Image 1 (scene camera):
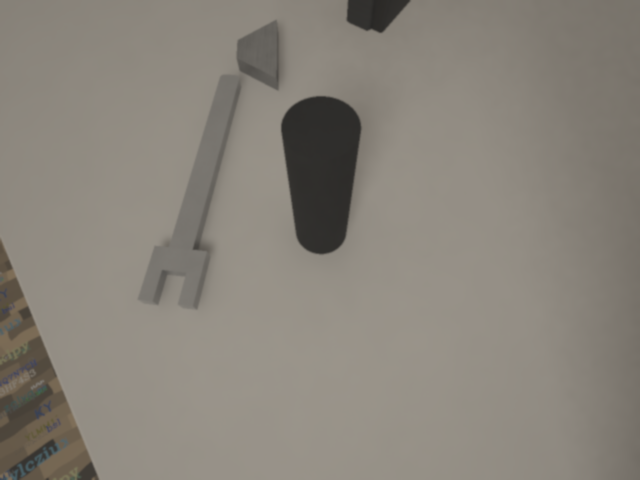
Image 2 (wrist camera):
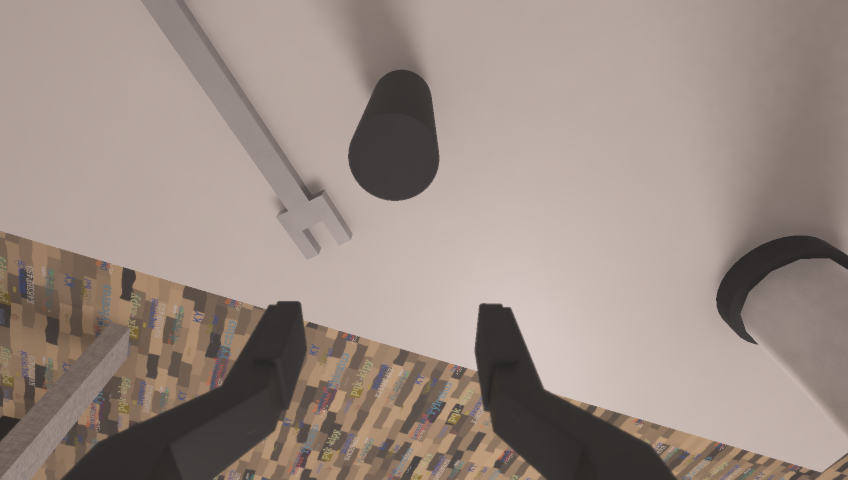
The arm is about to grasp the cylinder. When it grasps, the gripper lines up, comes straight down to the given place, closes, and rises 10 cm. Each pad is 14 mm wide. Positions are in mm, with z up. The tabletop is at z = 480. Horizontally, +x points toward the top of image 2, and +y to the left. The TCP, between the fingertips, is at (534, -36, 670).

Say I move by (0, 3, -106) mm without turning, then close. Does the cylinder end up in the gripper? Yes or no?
No

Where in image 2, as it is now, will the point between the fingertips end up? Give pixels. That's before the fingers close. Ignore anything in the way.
(397, 182)

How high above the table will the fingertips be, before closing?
84 mm

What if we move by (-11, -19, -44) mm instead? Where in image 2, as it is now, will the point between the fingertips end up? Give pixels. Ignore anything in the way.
(450, 270)

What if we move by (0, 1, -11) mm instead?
(390, 302)
